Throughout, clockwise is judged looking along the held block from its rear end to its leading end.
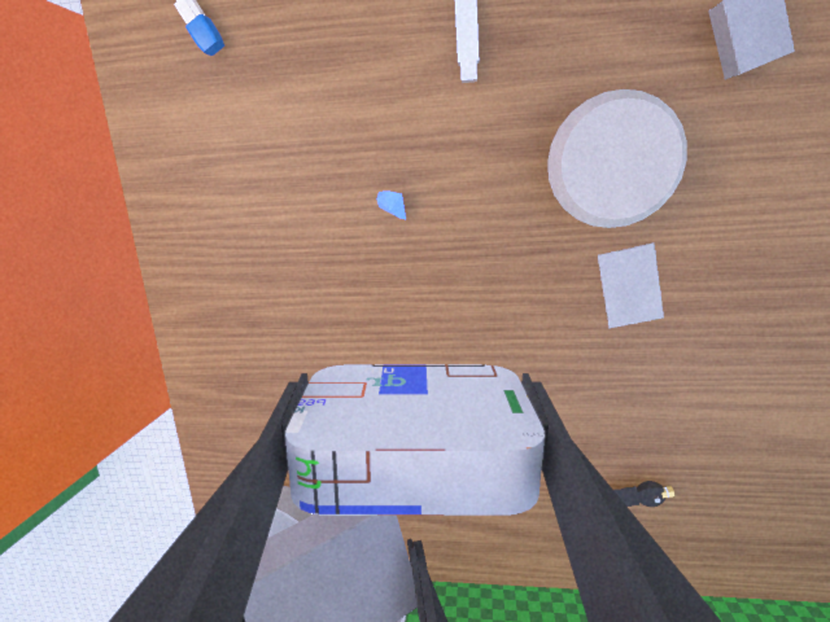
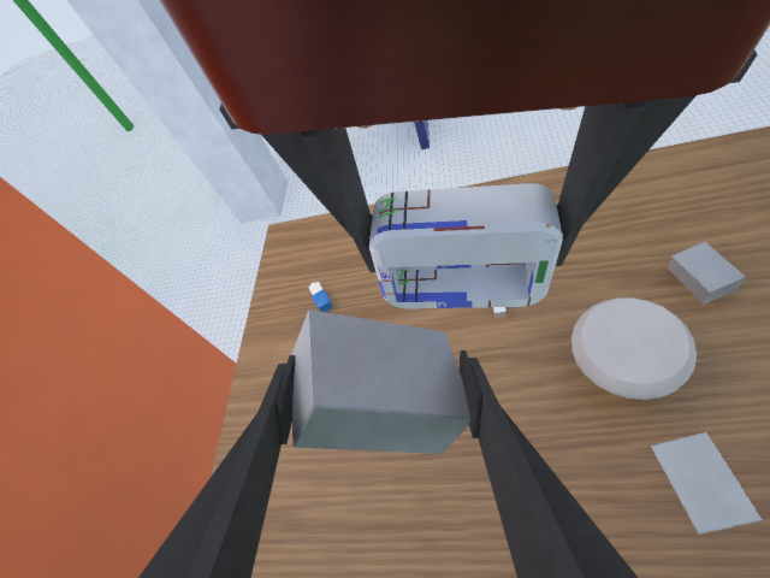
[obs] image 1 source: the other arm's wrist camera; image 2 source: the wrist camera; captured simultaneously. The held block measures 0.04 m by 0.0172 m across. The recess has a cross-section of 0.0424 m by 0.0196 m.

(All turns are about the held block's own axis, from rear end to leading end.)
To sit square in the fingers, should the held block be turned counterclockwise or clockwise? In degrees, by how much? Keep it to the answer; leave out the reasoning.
22° counterclockwise
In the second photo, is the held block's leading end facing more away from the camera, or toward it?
away
